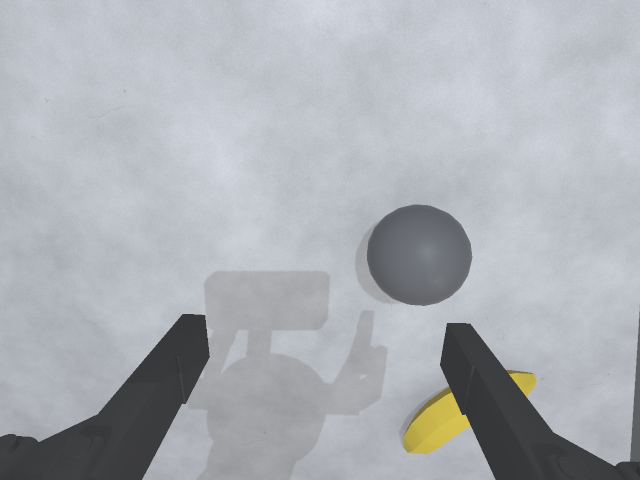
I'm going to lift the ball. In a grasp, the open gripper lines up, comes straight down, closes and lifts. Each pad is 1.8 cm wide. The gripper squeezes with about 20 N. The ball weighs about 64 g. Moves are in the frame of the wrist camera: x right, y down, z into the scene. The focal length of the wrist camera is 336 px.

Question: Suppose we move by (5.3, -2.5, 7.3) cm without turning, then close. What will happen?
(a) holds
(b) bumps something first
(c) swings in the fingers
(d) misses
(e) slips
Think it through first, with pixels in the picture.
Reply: Open fingertips: (343, 256) and (490, 261)
Their height above the table: 3.7 cm
Way in: clear.
The fingers overlap it by 2.2 cm from their tips.
Width at the pads: 5.6 cm
Once gripped, the pads press on it about 10° from head-on.
Weight: about 64 g
Center of mass: (417, 254), 0.1 cm horizontally from the middle of where it's gripped
The pads can hold that.
Answer: a

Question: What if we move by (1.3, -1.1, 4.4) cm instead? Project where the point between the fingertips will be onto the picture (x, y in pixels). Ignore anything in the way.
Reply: (350, 291)

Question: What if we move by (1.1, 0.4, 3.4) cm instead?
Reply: (347, 327)

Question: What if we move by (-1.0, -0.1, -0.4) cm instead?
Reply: (295, 341)

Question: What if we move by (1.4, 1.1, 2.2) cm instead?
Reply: (358, 350)

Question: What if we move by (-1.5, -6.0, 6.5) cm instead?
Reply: (295, 194)

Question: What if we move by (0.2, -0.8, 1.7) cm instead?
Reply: (329, 308)

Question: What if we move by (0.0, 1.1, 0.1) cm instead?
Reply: (324, 370)

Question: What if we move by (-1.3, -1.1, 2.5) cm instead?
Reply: (294, 295)
